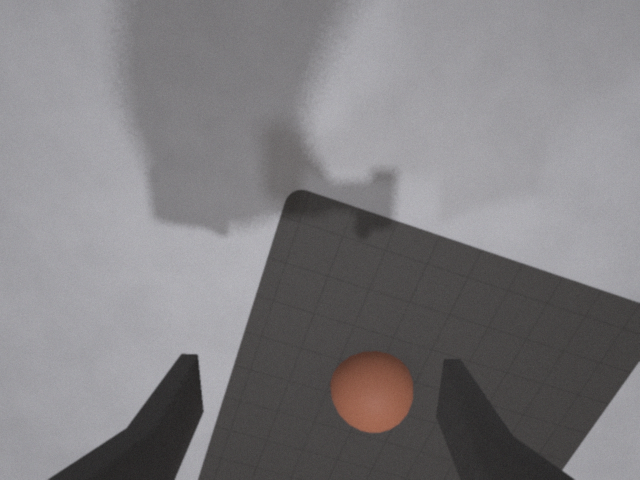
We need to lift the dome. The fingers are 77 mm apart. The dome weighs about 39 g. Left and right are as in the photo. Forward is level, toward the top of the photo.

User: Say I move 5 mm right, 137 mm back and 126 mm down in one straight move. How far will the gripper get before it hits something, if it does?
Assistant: About 156 mm
